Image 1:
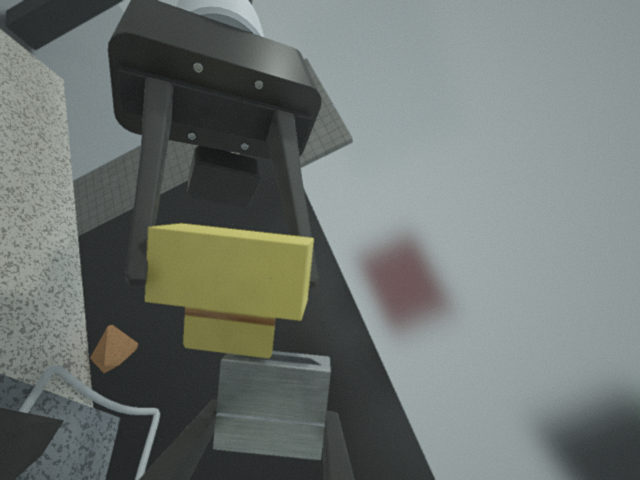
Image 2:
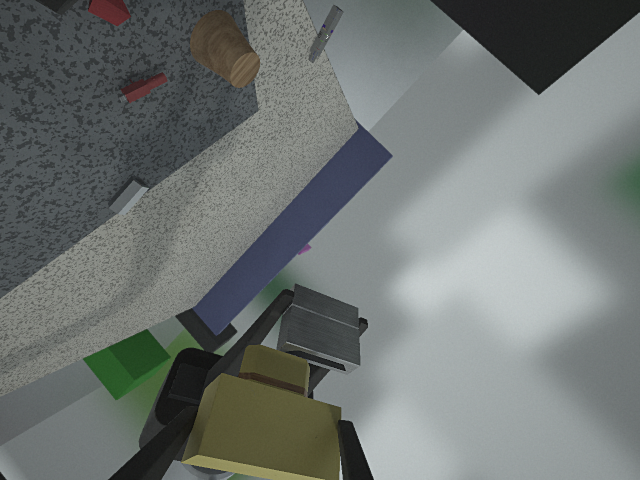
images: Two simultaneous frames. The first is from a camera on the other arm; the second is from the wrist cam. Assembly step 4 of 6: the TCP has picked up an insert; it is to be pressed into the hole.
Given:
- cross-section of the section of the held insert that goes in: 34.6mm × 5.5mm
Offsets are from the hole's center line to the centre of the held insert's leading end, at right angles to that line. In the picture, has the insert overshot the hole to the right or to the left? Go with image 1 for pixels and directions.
It has overshot to the left.
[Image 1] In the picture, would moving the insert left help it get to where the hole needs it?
No
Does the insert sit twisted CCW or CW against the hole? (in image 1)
It sits twisted 2° CW.
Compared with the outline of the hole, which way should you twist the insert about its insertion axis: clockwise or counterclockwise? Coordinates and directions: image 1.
Twist it counterclockwise.
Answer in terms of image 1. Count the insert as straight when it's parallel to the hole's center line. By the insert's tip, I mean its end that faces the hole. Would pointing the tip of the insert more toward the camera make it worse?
No
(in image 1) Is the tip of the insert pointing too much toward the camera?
No
